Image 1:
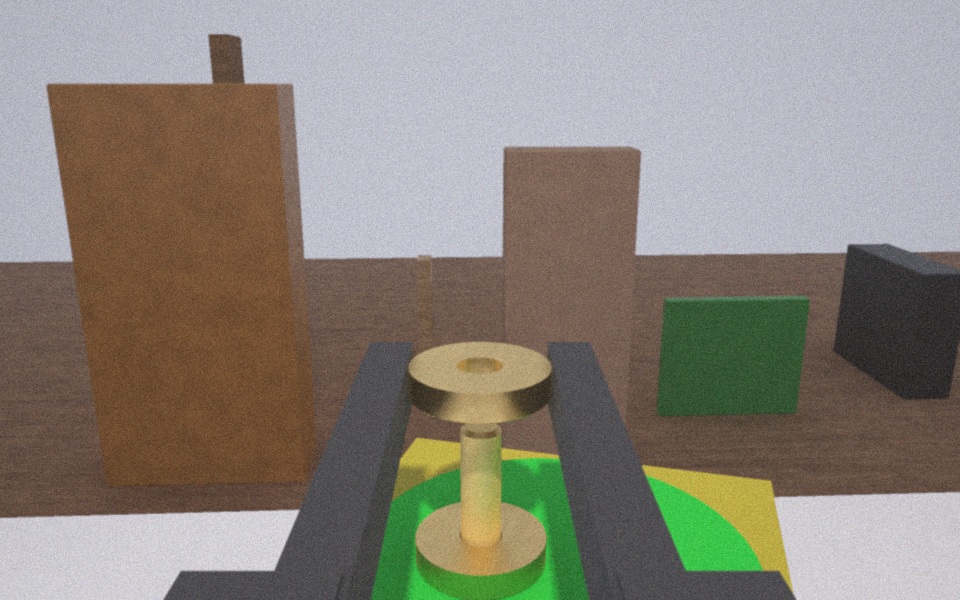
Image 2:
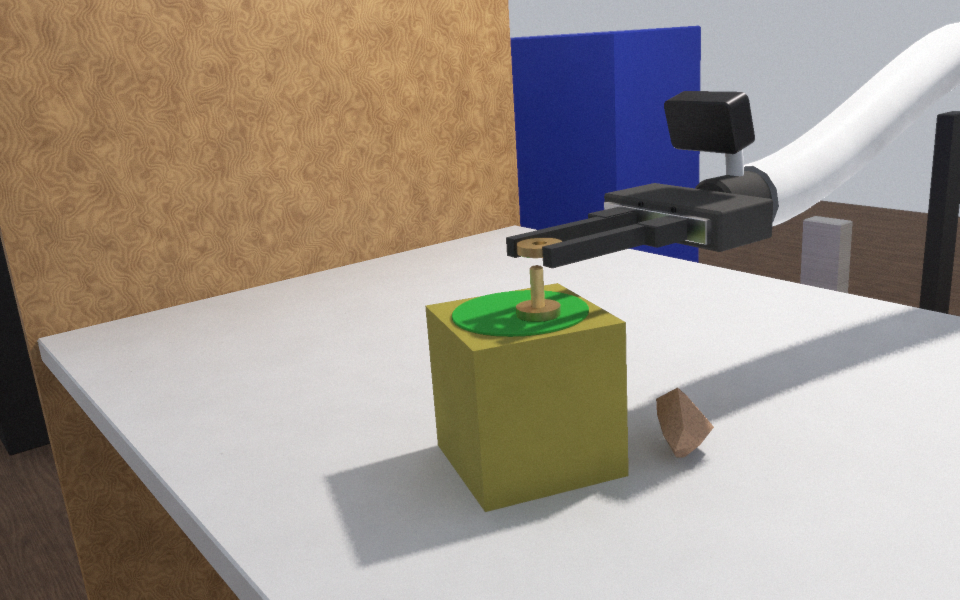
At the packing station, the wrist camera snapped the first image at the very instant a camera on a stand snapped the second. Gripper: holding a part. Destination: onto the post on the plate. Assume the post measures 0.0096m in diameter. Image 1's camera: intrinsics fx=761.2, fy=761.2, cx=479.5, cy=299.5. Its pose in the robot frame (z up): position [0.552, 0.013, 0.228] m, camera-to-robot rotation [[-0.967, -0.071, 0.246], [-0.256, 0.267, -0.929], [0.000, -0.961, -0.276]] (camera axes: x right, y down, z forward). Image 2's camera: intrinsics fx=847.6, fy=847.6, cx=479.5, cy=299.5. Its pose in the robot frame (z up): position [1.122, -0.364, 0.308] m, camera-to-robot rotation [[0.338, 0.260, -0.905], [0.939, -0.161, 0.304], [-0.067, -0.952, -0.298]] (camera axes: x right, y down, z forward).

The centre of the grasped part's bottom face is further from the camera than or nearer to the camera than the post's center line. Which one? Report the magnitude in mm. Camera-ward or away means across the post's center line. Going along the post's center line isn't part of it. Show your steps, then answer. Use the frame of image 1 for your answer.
Image 1: bottom at [480, 393], post at [481, 425]
Image 2: bottom at [539, 252], post at [536, 266]
Let g be the gap along the axis, d the offset away from image 1's camera, and s the offset to the right in image 1
s ≈ -0.2 mm
In image 1 it looks 7.0 mm out along the axis: 0.9 g + 0.43 d = 7.0
In image 2 it looks 3.0 mm across the axis (right is positive): -0.79 d - 0.61 s = 3.0
Solving: g = 9.5 mm, d = -3.6 mm
Answer: 3.6 mm nearer
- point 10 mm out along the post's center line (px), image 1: [481, 385]
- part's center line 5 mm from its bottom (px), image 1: [480, 372]
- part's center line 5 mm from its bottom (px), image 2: [539, 245]
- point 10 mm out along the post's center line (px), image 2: [535, 252]
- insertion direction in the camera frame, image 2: [0.07, 0.95, 0.30]
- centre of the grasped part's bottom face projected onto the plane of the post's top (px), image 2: [540, 265]
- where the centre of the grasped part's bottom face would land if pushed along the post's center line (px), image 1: [480, 432]
